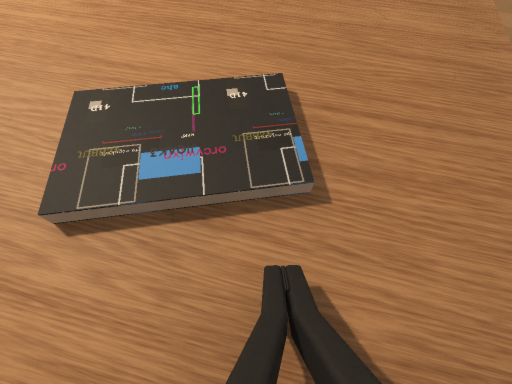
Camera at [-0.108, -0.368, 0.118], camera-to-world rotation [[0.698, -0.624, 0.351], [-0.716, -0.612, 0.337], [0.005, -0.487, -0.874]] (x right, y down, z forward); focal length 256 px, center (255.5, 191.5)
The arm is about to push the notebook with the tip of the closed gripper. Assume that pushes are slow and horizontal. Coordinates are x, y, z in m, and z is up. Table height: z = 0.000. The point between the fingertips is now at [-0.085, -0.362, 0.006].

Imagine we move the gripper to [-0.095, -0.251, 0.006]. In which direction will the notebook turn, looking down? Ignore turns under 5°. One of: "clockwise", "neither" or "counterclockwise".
clockwise

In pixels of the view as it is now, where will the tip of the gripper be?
[121, 146]

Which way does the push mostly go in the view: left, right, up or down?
left
